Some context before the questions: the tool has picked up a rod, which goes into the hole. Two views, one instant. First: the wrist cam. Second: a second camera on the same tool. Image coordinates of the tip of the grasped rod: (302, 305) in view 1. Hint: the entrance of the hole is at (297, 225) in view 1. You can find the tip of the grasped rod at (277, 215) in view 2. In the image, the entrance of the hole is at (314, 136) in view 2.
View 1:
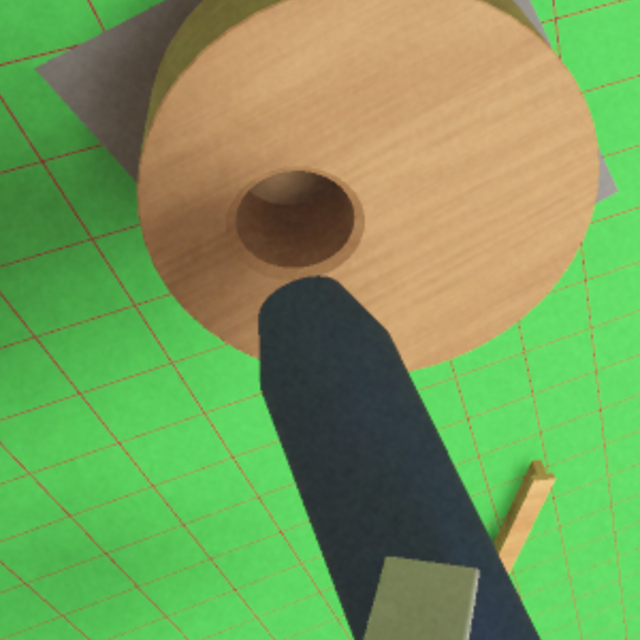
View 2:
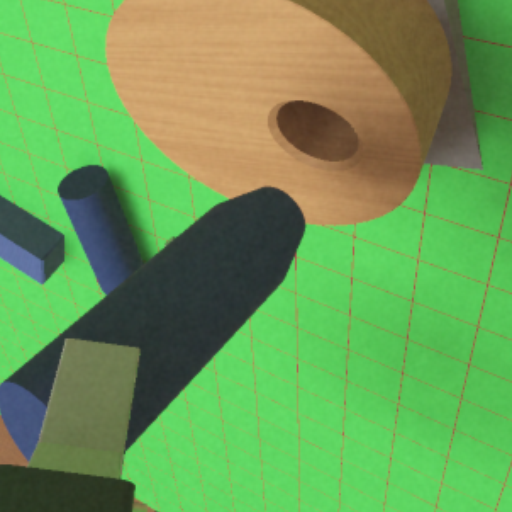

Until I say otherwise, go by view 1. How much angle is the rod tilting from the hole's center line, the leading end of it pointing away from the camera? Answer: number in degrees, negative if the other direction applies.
-16
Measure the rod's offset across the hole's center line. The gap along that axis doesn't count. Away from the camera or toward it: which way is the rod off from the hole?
away
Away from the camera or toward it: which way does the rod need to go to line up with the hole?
toward
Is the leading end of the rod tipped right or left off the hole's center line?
Left
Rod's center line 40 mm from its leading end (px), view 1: (398, 526)
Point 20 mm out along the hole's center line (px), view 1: (304, 290)
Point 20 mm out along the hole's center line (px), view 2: (280, 204)
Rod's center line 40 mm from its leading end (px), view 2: (151, 335)
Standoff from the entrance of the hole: 23 mm
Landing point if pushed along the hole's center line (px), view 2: (316, 135)
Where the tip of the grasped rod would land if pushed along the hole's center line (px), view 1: (294, 229)
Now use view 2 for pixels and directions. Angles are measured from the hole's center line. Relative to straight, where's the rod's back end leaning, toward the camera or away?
It's leaning toward the camera.
